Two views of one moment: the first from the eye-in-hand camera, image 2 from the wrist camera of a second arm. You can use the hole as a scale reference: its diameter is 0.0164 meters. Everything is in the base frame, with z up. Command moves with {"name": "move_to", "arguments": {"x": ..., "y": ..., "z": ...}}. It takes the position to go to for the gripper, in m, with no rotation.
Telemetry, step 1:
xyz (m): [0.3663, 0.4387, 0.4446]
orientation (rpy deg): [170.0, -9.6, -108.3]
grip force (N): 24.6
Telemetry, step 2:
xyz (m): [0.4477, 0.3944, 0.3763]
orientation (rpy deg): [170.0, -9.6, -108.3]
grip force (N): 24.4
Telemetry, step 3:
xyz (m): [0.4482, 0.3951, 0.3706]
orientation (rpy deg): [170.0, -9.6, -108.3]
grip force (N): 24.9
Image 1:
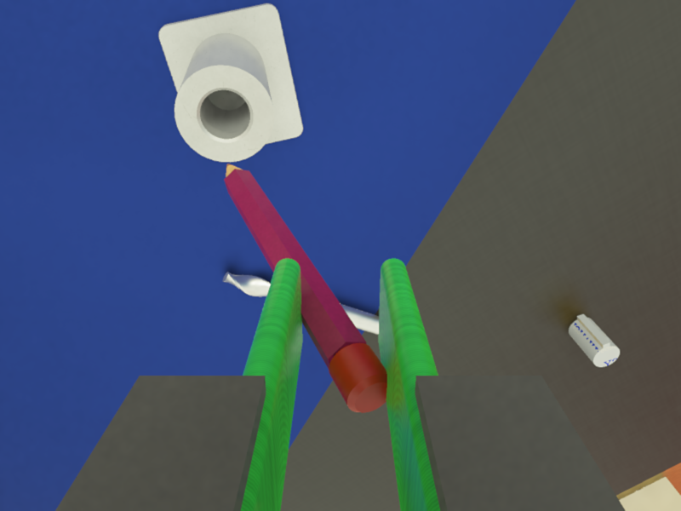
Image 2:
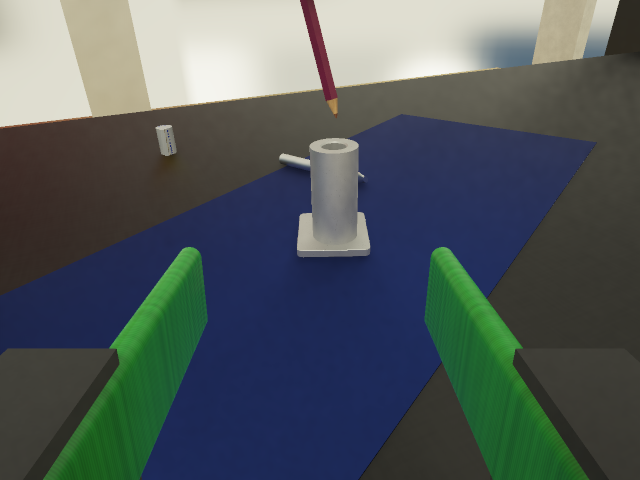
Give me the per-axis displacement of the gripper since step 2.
[0.0005, 0.0007, -0.0057]
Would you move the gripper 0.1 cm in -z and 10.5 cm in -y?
{"name": "move_to", "arguments": {"x": 0.4482, "y": 0.2901, "z": 0.3696}}
